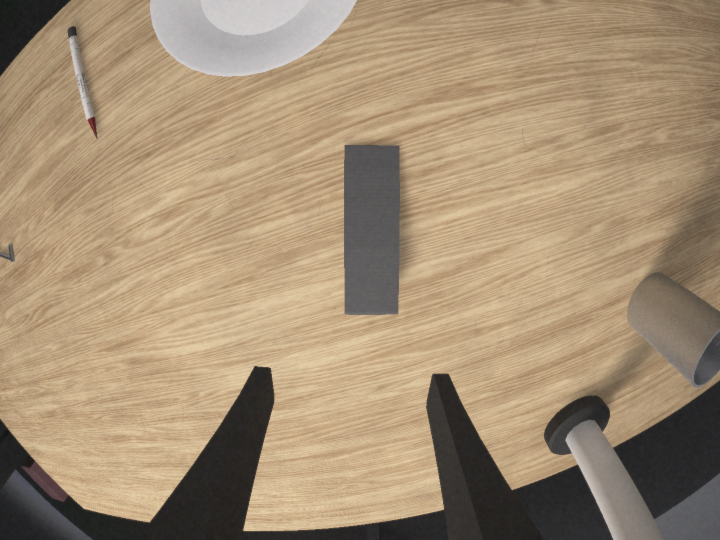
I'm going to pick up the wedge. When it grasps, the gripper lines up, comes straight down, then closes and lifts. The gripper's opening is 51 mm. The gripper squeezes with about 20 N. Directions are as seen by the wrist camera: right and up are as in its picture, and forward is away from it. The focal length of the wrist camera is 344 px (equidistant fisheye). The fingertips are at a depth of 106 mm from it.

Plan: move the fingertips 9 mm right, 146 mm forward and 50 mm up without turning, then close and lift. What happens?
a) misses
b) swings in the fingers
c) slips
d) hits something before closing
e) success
e
